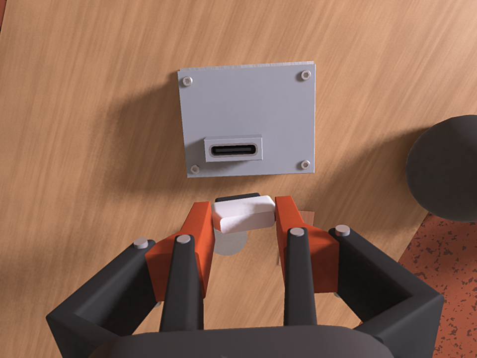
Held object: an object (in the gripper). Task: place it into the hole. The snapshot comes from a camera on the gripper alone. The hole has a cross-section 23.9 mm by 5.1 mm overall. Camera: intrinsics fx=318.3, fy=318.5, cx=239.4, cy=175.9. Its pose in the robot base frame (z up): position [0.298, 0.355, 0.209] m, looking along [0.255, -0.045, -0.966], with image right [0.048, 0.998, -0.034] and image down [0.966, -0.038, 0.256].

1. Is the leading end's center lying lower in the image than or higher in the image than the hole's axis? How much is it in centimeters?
lower, 2.4 cm
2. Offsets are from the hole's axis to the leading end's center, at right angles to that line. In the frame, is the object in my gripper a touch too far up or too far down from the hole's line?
down
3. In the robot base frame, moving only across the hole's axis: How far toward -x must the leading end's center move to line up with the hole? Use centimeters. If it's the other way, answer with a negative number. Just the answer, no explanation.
+2.4
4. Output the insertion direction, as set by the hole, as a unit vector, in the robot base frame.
[0.00, 0.00, -1.00]
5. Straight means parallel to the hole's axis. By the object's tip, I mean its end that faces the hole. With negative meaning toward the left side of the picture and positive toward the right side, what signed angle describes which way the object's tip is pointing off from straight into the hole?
-11°
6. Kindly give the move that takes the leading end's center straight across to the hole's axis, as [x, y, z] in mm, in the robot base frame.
[-23.8, -1.5, 0.0]
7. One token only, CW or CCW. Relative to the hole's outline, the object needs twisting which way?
CW
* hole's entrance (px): (233, 150)
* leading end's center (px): (237, 199)
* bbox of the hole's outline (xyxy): [210, 144, 255, 155]
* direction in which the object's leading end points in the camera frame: [-0.16, -0.29, 0.94]
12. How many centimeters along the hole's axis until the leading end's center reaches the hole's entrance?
Can't tell exactly from nearly end-on: roughly 0 to 1.6 cm. A side view would settle it.
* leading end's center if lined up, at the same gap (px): (232, 154)
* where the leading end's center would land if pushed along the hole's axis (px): (238, 192)
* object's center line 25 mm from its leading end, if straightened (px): (235, 217)
